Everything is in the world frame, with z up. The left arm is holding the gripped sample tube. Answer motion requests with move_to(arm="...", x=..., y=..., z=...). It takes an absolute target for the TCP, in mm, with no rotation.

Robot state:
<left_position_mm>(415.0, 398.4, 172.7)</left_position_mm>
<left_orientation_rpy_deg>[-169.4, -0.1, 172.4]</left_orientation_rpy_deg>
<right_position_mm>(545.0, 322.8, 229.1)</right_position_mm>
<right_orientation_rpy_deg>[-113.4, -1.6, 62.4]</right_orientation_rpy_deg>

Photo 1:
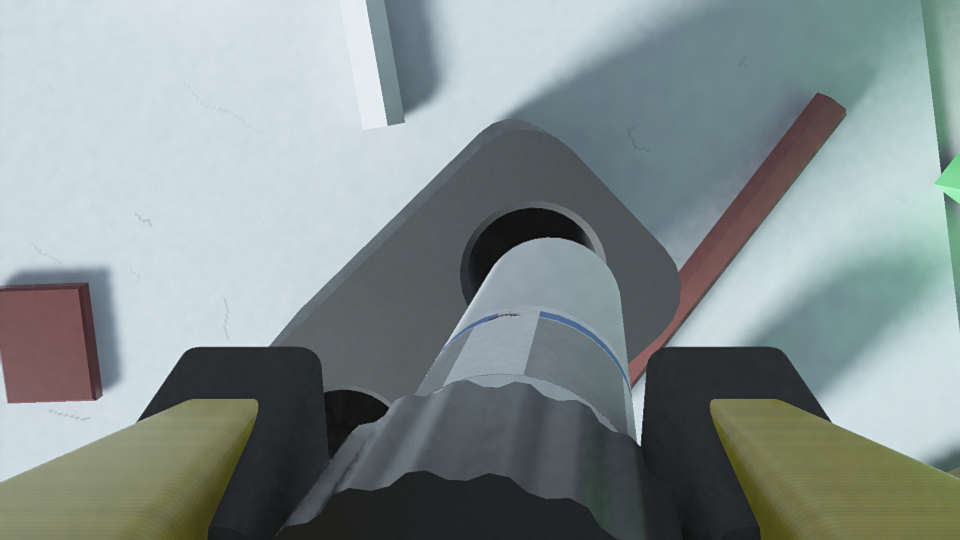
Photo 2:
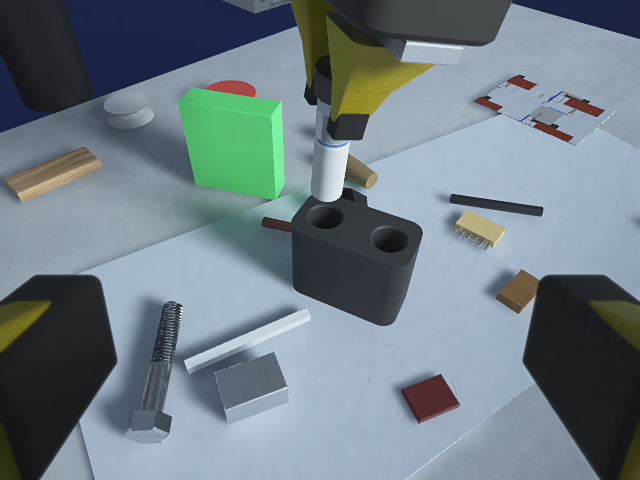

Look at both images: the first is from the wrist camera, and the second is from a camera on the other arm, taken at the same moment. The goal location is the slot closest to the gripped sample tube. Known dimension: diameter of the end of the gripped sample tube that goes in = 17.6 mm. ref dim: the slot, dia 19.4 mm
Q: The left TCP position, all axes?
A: (415.0, 398.4, 172.7)
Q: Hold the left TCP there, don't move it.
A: move_to(arm="left", x=415.0, y=398.4, z=172.7)
